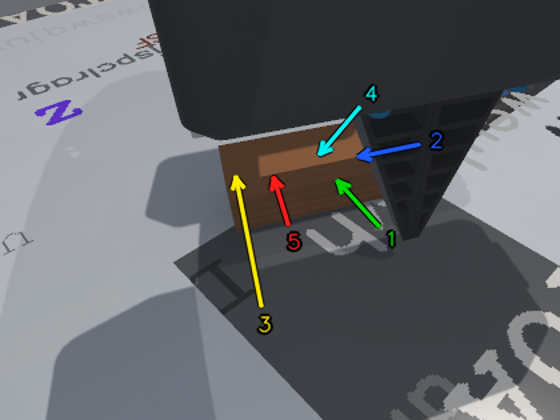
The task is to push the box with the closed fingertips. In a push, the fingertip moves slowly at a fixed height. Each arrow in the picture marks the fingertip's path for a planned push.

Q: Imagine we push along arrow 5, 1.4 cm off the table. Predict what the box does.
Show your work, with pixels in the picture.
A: The push goes from (288, 224) to (273, 177).
In the picture, it goes mostly up.
The center of mass is at (307, 171). Projected to the push's height, it's at (306, 166).
The push's line passes left of the center of mass.
Pushing up, left of the center of mass, turns it clockwise.
Answer: It slides, and turns clockwise by about 25° (seen from above).
